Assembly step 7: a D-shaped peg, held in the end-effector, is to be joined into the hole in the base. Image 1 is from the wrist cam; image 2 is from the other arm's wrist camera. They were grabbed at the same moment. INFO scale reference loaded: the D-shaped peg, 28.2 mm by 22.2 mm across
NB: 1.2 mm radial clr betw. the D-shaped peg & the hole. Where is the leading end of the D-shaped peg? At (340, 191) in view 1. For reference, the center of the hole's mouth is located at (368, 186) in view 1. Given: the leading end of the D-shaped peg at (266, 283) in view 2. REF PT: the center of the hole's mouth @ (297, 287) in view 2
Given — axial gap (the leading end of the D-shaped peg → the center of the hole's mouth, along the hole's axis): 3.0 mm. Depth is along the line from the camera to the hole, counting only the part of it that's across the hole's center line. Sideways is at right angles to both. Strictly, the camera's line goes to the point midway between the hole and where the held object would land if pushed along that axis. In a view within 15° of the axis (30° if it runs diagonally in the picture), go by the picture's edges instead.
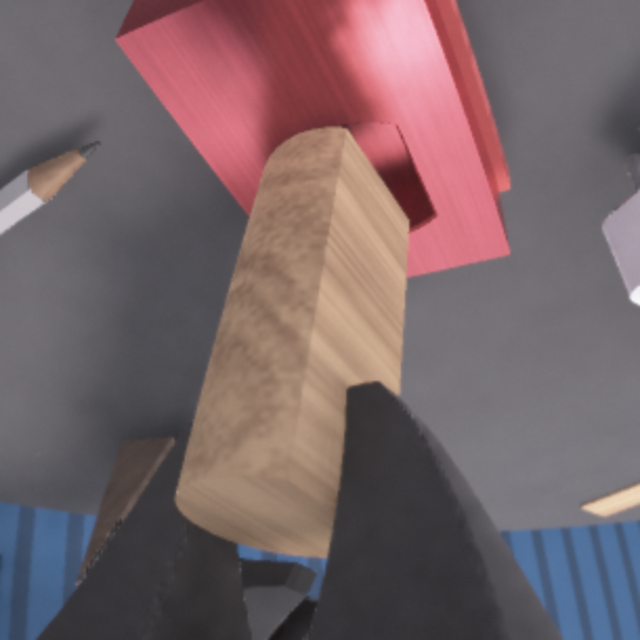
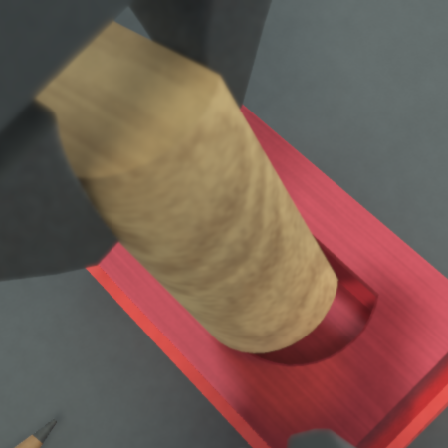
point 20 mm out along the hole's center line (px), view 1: (369, 276)
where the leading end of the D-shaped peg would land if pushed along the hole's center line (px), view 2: (270, 289)
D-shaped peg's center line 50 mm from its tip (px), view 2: (153, 133)

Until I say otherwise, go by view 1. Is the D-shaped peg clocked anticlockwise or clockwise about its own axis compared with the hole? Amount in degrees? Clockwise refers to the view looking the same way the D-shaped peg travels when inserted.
anticlockwise, 8.7°

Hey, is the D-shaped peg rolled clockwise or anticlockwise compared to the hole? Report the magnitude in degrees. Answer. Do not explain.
anticlockwise, 8.7°

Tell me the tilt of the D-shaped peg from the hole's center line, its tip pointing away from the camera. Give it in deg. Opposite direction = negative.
+5.8

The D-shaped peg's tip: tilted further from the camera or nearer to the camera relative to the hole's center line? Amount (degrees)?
further, 5.8°
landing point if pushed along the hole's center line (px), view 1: (340, 179)

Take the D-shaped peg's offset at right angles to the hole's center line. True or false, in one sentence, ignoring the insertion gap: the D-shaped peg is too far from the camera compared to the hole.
False, it is not too far from the camera.

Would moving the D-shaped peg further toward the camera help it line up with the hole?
No

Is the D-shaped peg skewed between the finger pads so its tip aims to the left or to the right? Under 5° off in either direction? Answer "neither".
neither
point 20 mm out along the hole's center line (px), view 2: (278, 243)
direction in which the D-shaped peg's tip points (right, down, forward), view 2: [0.22, 0.48, 0.85]
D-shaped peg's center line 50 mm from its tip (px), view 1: (298, 449)

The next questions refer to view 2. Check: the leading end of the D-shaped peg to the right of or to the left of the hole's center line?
left

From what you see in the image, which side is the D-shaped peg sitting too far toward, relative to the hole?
The left

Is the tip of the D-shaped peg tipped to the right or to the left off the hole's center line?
right

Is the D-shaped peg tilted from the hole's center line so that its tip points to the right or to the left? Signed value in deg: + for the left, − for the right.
-5.2
